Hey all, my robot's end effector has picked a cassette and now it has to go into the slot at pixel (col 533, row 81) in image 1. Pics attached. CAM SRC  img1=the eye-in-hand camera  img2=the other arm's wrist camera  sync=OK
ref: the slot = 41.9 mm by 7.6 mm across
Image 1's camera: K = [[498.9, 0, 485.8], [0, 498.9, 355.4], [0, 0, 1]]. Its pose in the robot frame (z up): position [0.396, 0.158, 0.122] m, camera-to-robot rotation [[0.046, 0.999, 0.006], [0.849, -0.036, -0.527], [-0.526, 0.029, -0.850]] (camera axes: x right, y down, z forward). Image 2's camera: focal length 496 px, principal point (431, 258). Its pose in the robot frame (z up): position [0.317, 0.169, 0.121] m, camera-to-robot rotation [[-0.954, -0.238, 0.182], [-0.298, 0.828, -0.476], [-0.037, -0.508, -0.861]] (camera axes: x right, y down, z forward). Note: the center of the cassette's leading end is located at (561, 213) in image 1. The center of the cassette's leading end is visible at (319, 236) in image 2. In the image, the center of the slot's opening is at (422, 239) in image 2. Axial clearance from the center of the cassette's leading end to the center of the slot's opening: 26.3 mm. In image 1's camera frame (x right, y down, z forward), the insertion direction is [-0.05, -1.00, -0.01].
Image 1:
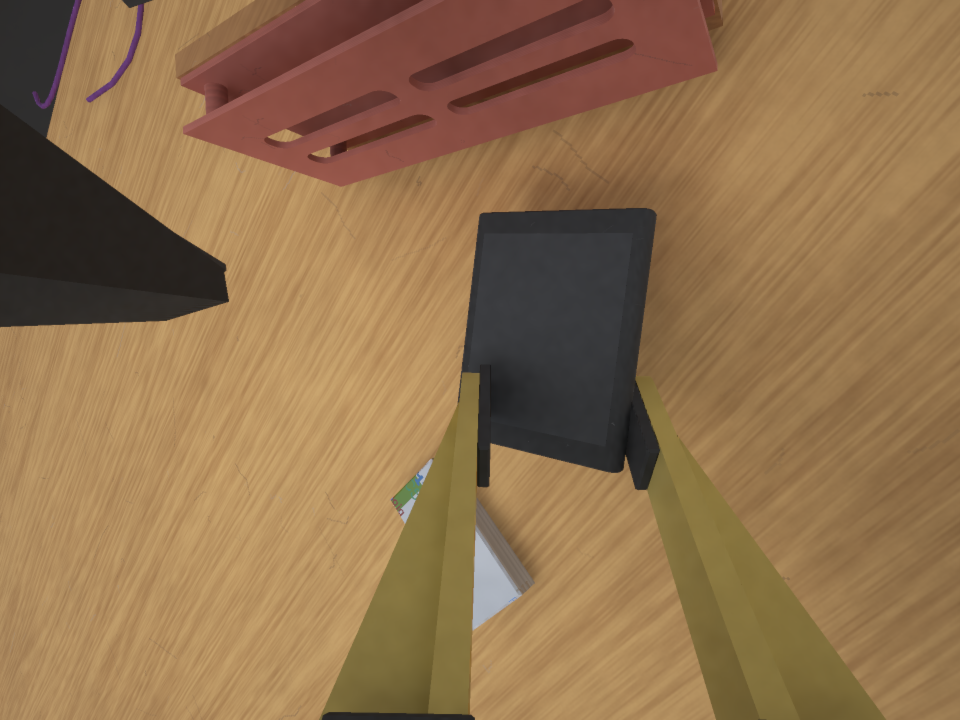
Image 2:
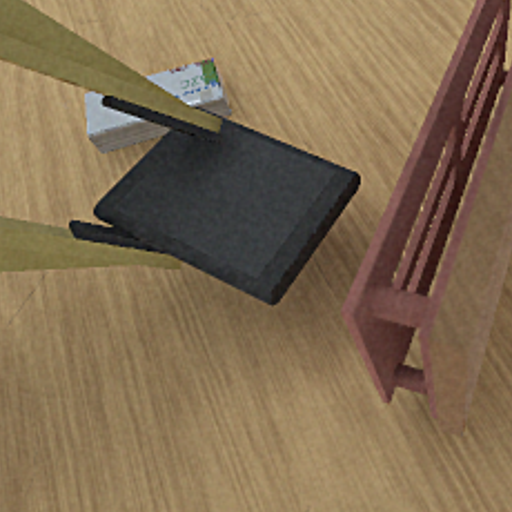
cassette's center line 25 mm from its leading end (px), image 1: (547, 327)
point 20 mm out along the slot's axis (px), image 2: (340, 219)
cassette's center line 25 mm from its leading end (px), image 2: (235, 198)
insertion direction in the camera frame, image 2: [0.95, 0.24, -0.18]
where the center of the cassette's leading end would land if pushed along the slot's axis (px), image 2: (421, 262)
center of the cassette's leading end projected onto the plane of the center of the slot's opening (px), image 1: (555, 93)

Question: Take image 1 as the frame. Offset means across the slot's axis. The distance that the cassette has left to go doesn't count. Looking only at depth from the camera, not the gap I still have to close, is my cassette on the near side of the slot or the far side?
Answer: It's on the far side.

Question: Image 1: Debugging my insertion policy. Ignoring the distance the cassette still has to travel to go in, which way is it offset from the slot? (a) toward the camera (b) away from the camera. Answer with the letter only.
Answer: b

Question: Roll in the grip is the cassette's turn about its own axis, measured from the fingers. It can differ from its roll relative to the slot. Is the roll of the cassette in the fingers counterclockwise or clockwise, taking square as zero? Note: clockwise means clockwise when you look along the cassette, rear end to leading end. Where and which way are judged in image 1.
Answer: counterclockwise

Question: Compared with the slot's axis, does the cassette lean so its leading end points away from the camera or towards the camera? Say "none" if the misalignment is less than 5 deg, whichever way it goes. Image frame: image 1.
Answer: none
